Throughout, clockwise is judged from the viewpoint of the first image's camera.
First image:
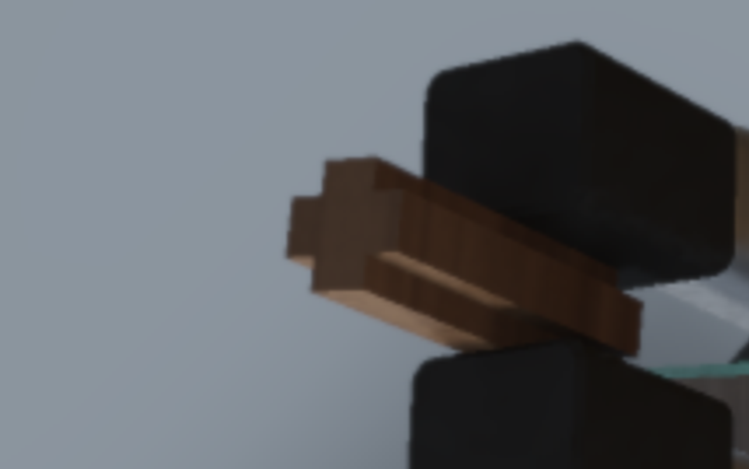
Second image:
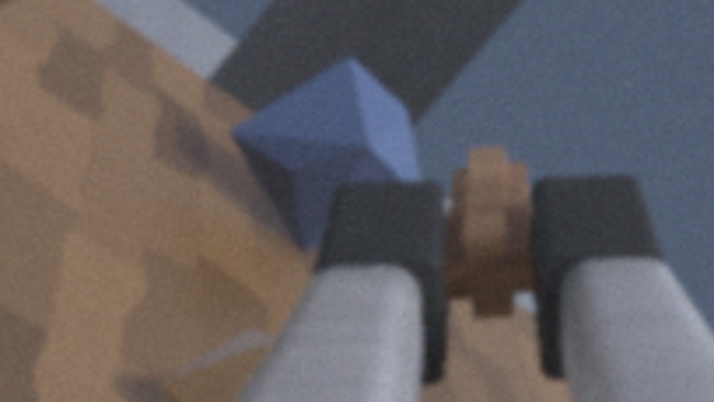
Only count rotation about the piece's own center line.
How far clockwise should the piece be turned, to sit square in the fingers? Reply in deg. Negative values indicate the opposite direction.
-5
